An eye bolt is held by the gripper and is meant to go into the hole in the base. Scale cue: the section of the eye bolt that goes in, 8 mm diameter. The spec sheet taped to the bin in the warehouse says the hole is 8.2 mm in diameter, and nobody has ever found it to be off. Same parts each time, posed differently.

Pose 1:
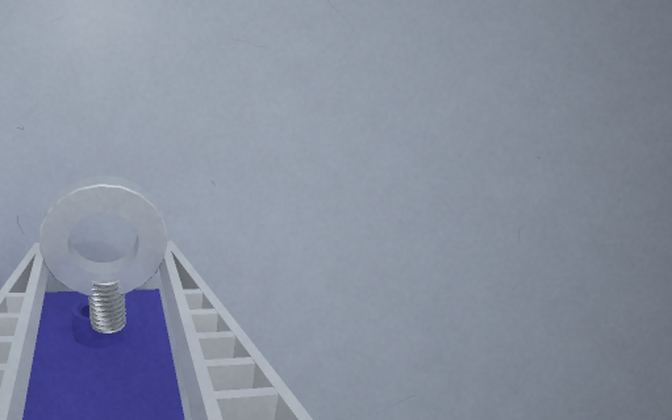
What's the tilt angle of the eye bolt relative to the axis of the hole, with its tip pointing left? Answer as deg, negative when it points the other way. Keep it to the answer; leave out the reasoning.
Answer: -2

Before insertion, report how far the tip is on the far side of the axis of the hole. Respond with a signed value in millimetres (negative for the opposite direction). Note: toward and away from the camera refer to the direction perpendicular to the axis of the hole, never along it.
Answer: -11.0

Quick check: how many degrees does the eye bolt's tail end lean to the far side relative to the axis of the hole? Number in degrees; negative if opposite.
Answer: -5
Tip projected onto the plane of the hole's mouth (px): (108, 331)
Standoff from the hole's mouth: 2.1 mm

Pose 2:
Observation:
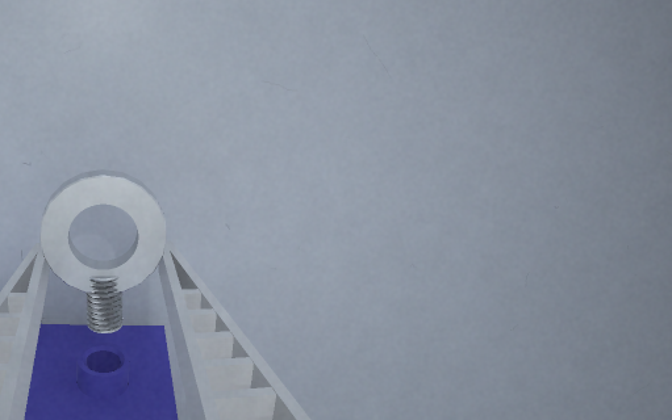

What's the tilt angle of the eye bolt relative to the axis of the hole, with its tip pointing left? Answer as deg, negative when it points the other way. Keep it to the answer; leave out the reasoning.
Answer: -2

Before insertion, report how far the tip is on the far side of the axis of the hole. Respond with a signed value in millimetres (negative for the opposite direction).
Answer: -3.2

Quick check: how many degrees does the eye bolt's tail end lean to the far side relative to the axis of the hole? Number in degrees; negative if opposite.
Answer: 8
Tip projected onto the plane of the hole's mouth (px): (103, 367)
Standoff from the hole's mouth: 12.7 mm
